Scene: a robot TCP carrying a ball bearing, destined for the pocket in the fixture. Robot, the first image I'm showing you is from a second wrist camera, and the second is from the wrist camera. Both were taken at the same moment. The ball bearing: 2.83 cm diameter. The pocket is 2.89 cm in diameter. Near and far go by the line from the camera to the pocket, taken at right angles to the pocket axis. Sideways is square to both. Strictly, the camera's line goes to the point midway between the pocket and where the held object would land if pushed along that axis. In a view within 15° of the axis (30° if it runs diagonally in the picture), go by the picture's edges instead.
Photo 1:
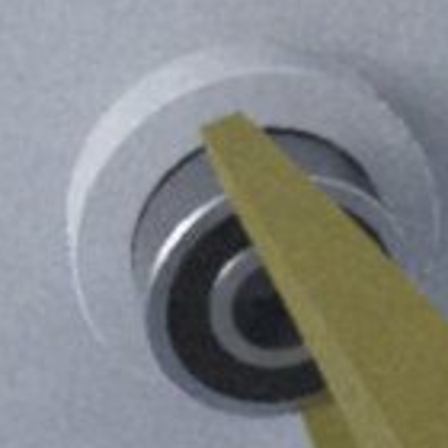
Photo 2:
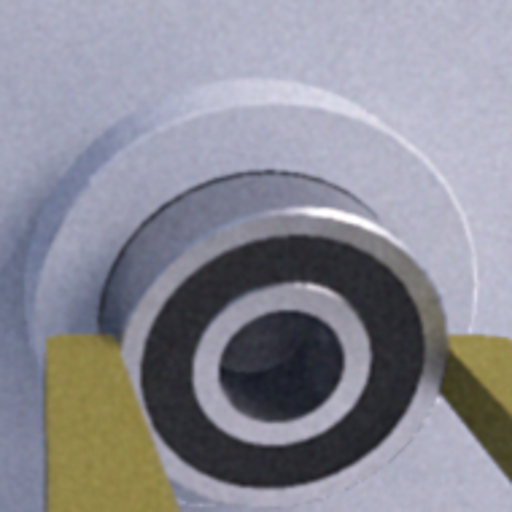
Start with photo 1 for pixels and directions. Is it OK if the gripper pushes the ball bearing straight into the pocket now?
Yes. It's lined up and straight, so slide it straight in.
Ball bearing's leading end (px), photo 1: (260, 255)
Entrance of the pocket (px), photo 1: (260, 249)
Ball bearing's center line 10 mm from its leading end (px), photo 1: (281, 302)
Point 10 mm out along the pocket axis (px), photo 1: (281, 296)
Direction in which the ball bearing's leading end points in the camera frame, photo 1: [0.03, -0.49, 0.87]
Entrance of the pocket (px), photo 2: (251, 319)
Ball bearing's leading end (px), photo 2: (253, 320)
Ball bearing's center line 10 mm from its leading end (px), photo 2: (279, 364)
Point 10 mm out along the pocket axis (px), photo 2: (277, 362)
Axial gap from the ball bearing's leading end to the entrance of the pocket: 0.9 mm
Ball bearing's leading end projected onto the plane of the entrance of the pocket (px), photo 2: (250, 316)
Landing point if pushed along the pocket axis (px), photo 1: (259, 251)
